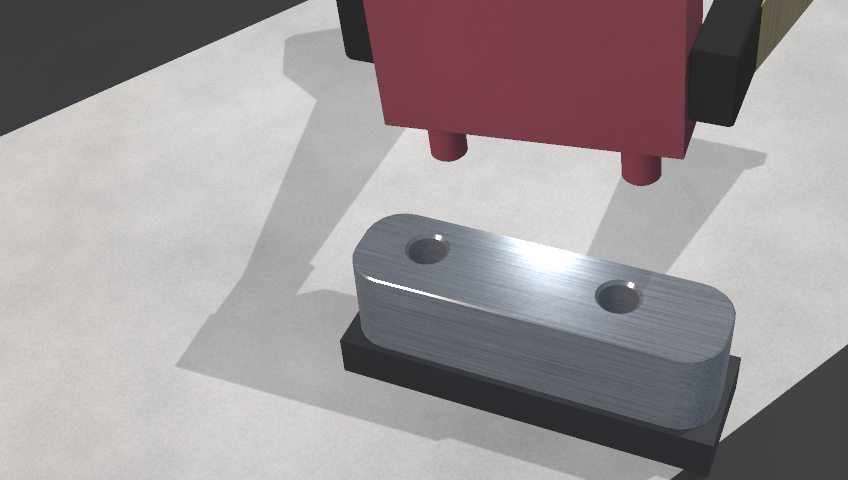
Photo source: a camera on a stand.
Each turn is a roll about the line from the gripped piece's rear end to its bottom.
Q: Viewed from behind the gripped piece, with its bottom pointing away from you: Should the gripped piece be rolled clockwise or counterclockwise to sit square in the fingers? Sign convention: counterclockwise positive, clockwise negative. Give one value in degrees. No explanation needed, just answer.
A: -3
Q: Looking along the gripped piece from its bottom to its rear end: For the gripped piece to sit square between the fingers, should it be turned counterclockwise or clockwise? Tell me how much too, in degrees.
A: 3° counterclockwise
